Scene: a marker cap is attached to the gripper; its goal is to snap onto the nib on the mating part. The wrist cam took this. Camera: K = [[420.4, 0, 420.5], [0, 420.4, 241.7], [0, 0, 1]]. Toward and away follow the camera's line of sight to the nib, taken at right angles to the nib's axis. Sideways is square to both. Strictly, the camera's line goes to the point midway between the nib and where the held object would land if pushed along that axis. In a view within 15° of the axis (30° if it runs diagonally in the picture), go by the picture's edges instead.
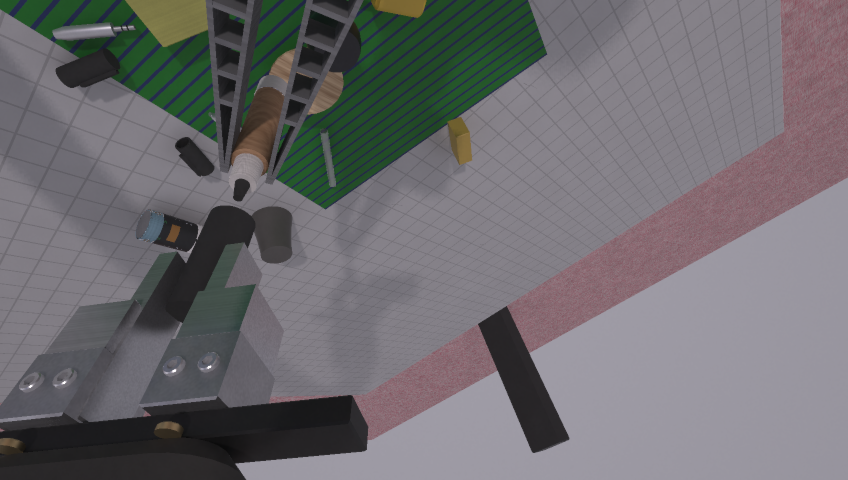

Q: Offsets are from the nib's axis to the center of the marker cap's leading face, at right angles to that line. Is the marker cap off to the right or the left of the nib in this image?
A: The right

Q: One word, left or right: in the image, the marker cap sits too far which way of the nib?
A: right

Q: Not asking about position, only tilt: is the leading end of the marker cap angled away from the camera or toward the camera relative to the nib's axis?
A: Toward

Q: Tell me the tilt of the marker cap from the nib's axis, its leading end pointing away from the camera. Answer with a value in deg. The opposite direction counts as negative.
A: -3

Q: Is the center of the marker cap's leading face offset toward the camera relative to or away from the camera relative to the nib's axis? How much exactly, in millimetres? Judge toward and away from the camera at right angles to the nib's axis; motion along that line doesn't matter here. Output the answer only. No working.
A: Away, 1.6 mm

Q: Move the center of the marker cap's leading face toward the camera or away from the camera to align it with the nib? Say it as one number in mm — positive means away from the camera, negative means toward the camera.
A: -1.6

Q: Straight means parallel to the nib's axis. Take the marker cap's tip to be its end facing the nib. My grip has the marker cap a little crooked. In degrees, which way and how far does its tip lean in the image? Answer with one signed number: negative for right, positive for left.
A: -3°

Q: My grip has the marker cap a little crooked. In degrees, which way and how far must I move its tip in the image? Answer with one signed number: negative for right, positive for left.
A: 3°
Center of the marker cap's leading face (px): (233, 220)
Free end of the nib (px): (237, 198)
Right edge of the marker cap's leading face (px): (255, 227)
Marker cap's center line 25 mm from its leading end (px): (208, 279)
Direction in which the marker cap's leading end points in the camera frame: [0.02, -0.77, 0.64]

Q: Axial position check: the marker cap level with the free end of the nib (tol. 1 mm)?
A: No
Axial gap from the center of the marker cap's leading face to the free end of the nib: 9.1 mm
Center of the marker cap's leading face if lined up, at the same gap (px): (231, 216)
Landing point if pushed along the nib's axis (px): (239, 201)
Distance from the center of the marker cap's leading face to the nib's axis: 1.8 mm
